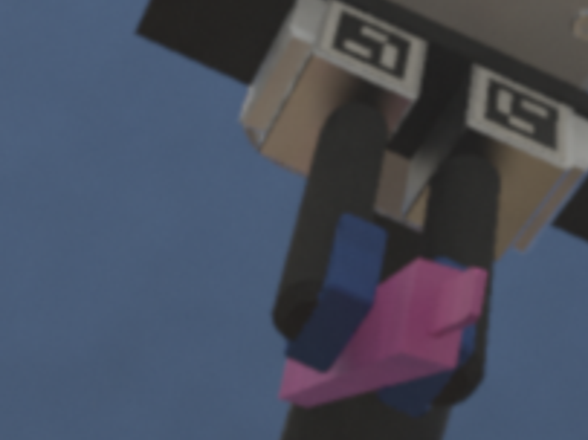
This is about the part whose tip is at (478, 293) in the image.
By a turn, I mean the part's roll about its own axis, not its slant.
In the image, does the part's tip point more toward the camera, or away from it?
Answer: toward

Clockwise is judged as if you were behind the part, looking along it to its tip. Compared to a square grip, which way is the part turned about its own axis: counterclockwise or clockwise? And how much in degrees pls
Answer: clockwise, 10°

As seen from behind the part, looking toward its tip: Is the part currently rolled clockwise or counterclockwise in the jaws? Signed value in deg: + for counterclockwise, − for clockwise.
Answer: -10

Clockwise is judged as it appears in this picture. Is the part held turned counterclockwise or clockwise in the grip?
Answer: counterclockwise
